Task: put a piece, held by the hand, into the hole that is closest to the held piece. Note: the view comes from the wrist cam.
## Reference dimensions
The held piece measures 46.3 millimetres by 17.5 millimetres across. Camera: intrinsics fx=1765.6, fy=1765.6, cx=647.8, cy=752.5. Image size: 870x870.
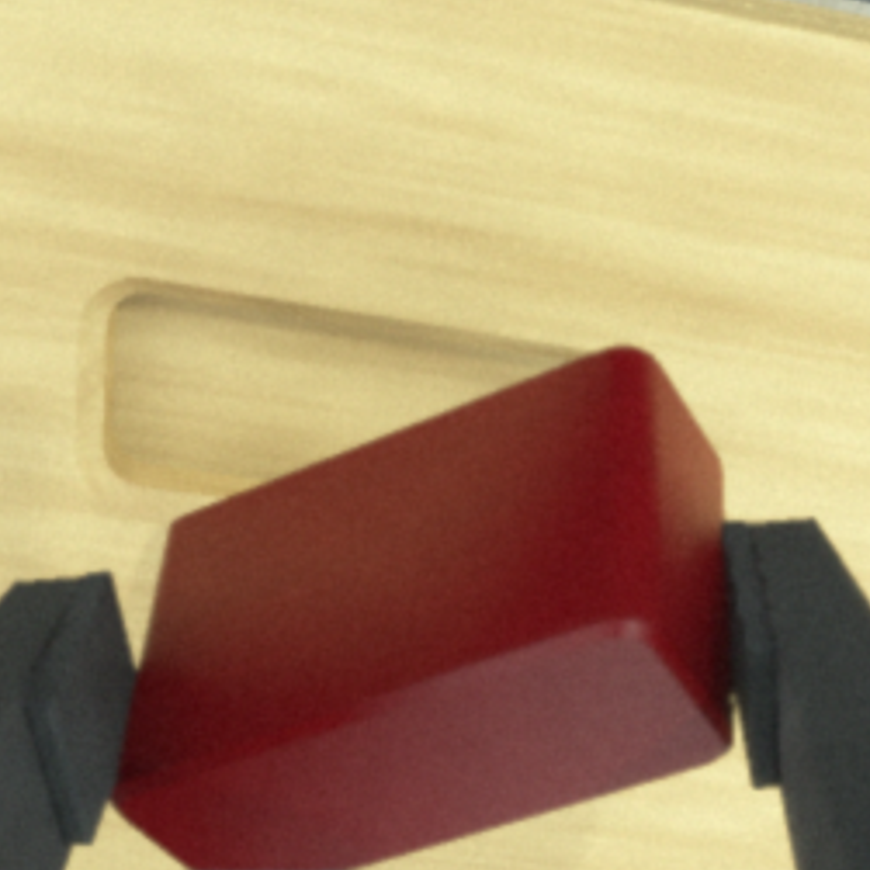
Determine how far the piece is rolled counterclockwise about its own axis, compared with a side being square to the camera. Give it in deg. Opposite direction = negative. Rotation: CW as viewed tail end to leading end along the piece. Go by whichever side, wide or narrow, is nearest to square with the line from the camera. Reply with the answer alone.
35

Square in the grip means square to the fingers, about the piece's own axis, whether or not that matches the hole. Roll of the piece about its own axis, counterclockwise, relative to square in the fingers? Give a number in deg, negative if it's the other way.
24

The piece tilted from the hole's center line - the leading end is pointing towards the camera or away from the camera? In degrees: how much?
20° towards

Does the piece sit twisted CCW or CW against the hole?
It sits twisted 38° CCW.

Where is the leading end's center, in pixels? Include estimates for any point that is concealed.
x=440, y=498

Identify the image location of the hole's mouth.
x=370, y=435

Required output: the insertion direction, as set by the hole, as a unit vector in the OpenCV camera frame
[-0.08, -0.54, 0.84]

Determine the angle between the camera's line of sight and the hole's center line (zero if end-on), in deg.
23

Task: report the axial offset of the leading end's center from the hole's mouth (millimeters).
13.2

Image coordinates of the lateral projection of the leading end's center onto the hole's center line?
x=362, y=497

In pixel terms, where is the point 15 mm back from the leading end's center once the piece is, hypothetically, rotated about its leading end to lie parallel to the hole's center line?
x=437, y=580

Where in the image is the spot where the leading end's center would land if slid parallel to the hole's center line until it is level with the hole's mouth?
x=443, y=437
